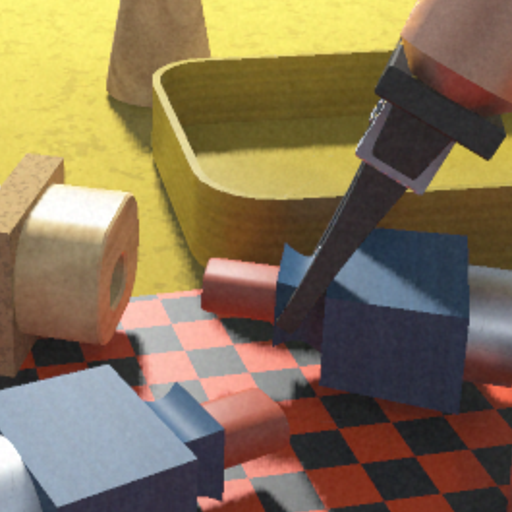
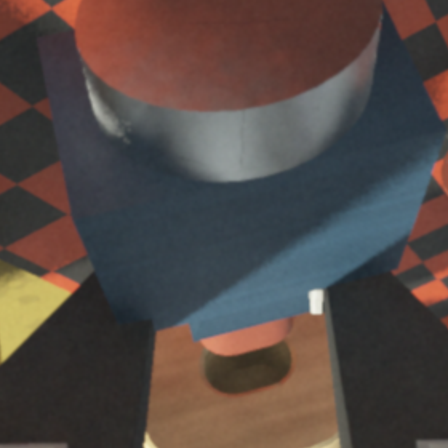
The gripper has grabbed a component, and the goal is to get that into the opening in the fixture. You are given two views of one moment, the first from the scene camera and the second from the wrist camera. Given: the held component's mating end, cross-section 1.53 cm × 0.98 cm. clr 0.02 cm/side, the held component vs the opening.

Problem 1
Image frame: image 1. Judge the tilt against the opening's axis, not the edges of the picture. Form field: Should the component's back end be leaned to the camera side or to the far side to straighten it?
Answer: The back end should be leaned 2° to the camera side.
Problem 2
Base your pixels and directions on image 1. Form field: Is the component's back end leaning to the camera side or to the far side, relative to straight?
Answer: The back end leans 2° to the far side.
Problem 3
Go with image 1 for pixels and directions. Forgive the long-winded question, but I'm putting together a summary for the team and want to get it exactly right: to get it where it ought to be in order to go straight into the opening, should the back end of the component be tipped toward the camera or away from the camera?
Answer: Toward
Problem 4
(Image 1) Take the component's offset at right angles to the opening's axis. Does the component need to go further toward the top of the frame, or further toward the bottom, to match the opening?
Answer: Further toward the bottom
